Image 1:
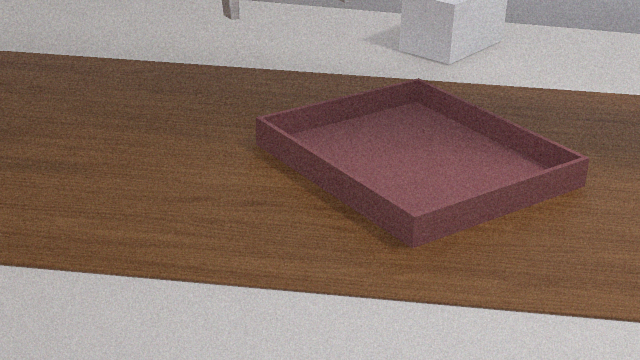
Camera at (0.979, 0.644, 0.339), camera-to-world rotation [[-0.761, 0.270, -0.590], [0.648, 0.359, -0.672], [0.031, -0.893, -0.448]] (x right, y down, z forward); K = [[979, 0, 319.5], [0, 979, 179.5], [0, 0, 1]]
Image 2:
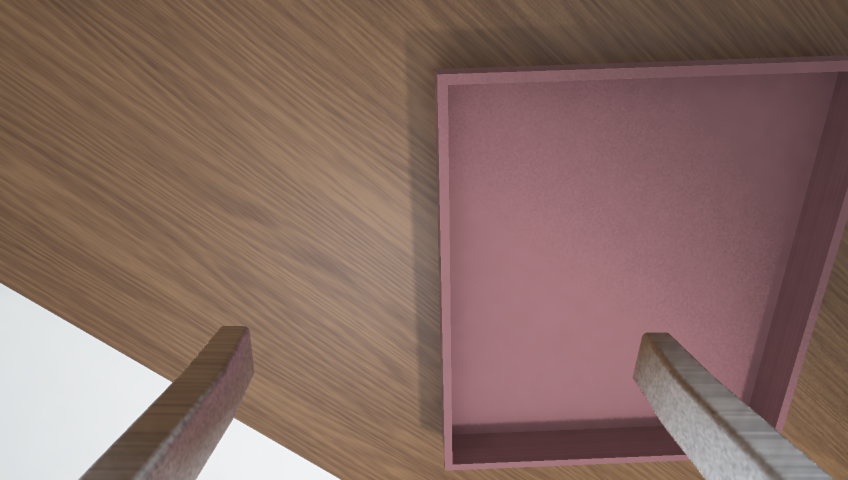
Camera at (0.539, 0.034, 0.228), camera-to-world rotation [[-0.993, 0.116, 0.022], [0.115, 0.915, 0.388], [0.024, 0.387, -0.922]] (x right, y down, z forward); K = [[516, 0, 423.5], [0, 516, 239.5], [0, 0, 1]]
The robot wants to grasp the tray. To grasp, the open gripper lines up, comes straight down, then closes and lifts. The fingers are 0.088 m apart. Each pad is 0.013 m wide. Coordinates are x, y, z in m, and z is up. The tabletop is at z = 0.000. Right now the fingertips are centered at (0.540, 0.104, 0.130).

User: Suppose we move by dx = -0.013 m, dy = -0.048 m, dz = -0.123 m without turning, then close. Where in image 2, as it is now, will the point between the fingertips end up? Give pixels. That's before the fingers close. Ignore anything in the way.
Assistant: (446, 77)

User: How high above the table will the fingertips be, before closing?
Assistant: 0.007 m

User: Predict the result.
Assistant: A finger hits the tray on the way in.

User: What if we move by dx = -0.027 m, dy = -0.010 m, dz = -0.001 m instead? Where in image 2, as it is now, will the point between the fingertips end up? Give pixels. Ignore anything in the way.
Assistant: (562, 302)

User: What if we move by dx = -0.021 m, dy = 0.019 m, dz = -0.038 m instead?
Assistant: (513, 325)

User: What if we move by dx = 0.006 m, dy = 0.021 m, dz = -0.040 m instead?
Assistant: (427, 335)

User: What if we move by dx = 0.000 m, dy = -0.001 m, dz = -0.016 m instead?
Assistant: (442, 313)

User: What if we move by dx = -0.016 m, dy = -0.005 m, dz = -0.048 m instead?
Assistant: (487, 244)

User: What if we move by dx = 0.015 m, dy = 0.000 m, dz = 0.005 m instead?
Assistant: (382, 373)
